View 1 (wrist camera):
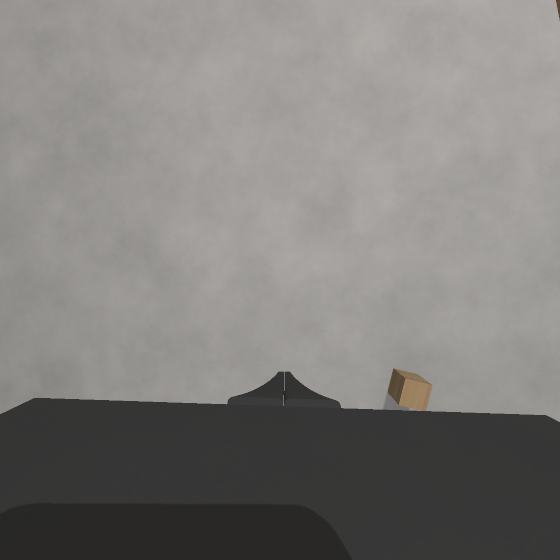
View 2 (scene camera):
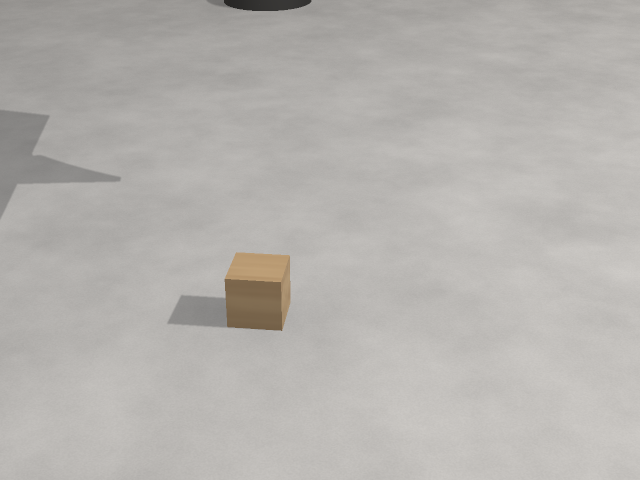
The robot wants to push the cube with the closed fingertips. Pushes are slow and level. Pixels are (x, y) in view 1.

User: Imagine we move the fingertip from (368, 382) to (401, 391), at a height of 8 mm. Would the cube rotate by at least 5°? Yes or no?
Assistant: Yes
